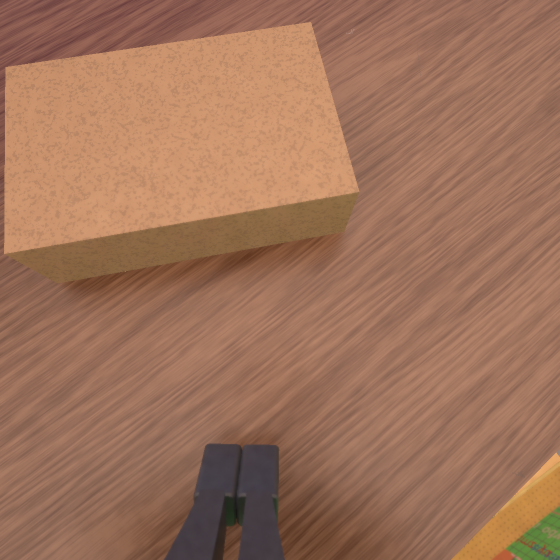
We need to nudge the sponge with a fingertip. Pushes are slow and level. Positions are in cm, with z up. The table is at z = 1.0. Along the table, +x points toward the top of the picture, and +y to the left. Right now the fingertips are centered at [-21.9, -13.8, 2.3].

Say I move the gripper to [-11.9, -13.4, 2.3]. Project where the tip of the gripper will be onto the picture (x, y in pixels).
[240, 154]

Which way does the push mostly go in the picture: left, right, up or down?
up

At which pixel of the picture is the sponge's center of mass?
[183, 153]

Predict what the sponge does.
It slides, and turns counterclockwise by about 20° (seen from above).

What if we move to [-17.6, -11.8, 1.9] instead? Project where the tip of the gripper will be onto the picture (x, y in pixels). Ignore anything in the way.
[185, 313]
